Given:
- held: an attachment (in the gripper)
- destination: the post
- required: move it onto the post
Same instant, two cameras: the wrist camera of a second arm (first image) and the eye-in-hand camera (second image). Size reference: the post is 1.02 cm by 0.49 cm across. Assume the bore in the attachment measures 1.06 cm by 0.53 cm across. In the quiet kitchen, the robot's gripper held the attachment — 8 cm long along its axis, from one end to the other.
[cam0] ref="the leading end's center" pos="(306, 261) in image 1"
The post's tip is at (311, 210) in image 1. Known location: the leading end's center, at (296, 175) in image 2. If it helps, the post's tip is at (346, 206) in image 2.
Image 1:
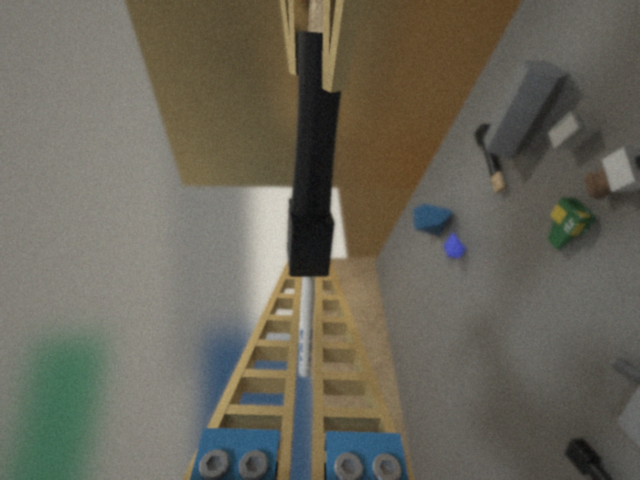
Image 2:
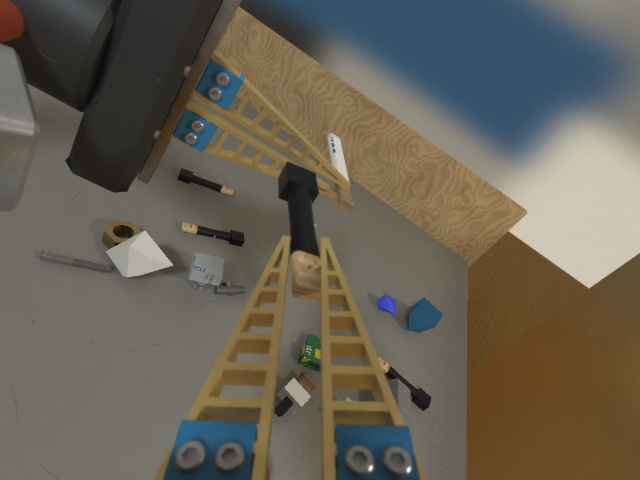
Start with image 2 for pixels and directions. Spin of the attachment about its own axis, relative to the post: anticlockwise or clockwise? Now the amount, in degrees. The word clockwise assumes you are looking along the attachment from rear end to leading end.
7° anticlockwise
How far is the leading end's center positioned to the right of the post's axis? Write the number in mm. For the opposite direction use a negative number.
-25
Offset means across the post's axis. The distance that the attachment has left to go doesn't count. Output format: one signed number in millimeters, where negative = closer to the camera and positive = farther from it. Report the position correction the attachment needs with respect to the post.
23
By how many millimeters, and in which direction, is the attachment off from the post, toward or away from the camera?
23 mm toward the camera
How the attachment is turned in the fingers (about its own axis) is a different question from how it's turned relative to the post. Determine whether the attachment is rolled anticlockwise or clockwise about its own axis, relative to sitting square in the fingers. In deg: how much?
26° clockwise
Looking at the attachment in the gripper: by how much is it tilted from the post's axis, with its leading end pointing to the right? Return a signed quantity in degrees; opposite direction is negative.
-3
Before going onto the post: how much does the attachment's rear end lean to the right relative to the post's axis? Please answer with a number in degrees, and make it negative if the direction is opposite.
3
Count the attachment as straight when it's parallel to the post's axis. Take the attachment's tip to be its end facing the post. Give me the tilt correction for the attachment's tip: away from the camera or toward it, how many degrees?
Away from the camera, 5°
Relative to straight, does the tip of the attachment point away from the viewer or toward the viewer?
toward
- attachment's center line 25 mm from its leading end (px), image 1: (312, 185)
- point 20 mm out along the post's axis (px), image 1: (313, 162)
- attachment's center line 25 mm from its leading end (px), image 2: (299, 204)
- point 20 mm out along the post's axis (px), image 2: (350, 227)
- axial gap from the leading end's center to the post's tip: 2 mm
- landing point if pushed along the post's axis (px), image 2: (296, 174)
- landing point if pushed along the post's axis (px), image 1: (306, 265)
